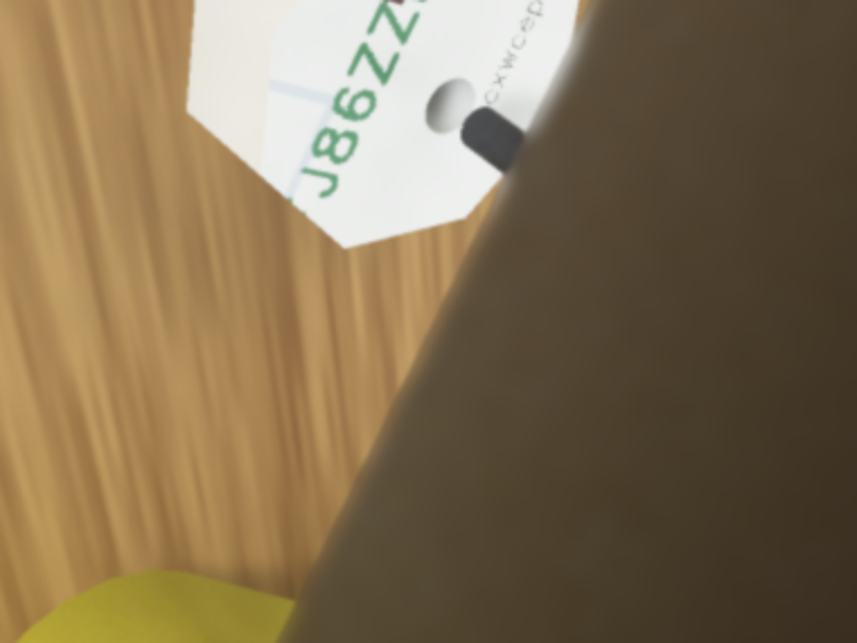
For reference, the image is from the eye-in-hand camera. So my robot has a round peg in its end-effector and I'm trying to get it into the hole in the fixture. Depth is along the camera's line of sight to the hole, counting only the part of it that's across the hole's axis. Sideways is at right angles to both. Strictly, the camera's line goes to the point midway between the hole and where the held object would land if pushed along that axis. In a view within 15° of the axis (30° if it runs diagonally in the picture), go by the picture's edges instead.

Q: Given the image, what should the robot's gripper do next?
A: Move the round peg 0.7 mm farther from the camera. Then guide it straight in.
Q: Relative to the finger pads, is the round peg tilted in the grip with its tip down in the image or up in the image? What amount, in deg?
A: 0.0 degrees
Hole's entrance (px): [450, 106]
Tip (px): [475, 125]
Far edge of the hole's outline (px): [467, 118]
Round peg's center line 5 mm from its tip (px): [503, 145]
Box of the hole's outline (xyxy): [424, 77, 475, 134]
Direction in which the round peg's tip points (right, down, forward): [-0.64, -0.43, 0.64]
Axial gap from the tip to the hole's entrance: 5.3 mm
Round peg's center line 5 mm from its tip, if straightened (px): [504, 145]
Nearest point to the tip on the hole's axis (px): [479, 127]
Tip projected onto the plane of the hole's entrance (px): [446, 103]
